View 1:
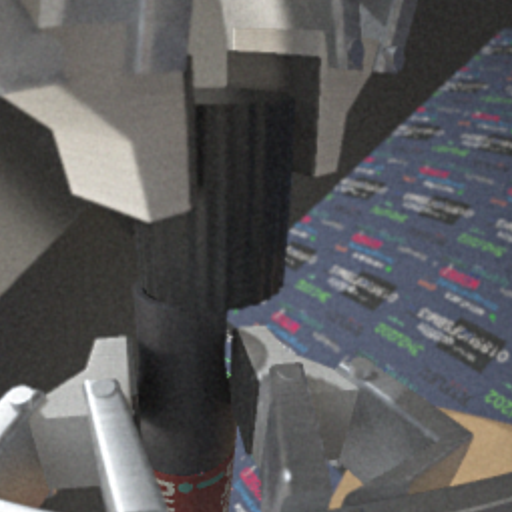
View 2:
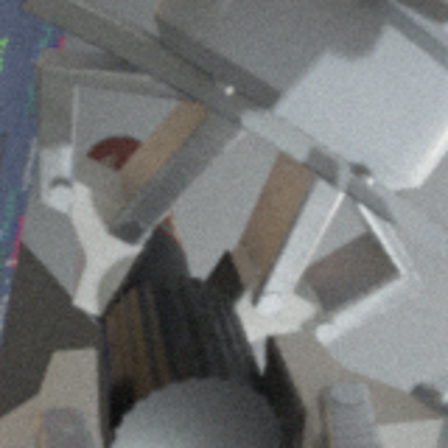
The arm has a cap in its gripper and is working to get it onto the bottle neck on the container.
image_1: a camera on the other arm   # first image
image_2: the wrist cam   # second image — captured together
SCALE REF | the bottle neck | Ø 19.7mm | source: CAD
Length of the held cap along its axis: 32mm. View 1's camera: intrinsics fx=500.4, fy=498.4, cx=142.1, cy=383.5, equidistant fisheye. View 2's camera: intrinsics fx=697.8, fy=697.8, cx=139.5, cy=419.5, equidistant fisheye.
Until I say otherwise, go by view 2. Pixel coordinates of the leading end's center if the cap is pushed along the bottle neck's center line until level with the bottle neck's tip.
[168, 314]
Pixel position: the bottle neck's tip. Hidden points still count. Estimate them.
[151, 370]
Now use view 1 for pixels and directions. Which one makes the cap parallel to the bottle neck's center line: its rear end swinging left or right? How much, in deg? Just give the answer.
0°
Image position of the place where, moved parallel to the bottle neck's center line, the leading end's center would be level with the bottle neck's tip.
[210, 315]
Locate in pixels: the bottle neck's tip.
[180, 284]
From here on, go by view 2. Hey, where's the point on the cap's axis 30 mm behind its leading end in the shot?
[196, 441]
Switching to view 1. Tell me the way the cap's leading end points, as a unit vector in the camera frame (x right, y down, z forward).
[0.06, 0.77, 0.63]
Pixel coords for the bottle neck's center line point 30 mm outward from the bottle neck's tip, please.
[176, 141]
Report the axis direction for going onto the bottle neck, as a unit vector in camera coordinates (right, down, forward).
[0.06, 0.78, 0.62]
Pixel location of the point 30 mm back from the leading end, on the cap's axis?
[210, 104]
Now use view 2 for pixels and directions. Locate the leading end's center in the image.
[173, 336]
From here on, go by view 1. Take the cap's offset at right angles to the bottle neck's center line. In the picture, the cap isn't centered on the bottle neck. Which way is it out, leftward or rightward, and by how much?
Rightward, 6 mm
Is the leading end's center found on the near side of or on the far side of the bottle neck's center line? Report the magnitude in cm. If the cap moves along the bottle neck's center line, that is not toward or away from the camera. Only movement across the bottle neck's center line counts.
near side, 1.2 cm
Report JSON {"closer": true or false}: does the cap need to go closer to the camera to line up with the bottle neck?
{"closer": false}
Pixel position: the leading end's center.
[211, 274]
